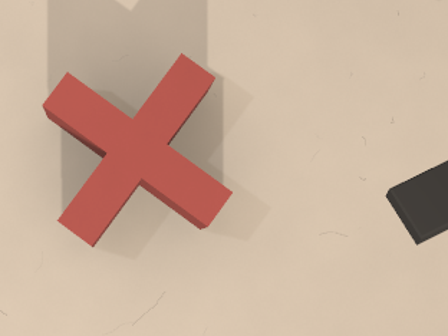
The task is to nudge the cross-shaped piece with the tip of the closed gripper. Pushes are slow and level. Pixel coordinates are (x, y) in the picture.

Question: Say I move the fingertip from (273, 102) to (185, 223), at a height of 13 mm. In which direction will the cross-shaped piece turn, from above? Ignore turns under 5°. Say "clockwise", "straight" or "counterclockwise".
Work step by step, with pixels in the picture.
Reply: In the picture, it goes mostly down.
The center of mass is at (136, 153).
The push's line passes right of the center of mass.
Pushing down, right of the center of mass, turns it clockwise.
Answer: clockwise
